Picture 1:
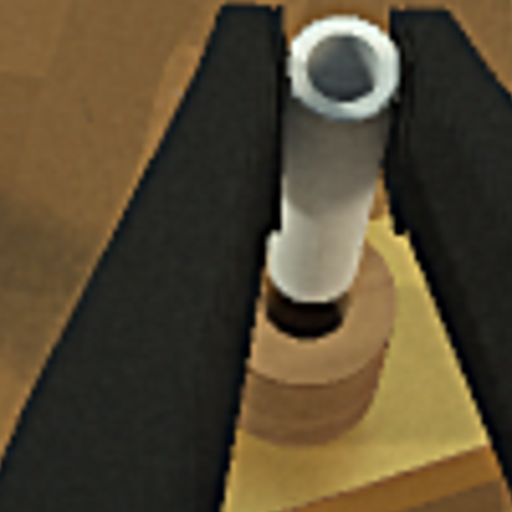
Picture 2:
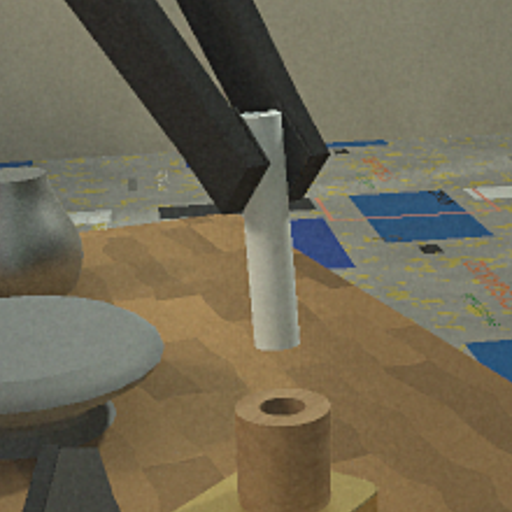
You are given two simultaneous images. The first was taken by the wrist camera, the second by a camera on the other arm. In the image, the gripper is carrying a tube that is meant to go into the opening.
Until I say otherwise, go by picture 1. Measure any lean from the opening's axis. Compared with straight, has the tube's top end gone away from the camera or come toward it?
Toward
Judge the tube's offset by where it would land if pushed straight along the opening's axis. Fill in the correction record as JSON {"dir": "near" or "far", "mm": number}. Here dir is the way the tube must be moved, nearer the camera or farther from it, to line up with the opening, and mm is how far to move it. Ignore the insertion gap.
{"dir": "far", "mm": 1.5}
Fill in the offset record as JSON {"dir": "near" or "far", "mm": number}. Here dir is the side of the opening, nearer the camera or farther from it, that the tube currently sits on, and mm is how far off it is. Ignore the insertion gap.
{"dir": "near", "mm": 1.5}
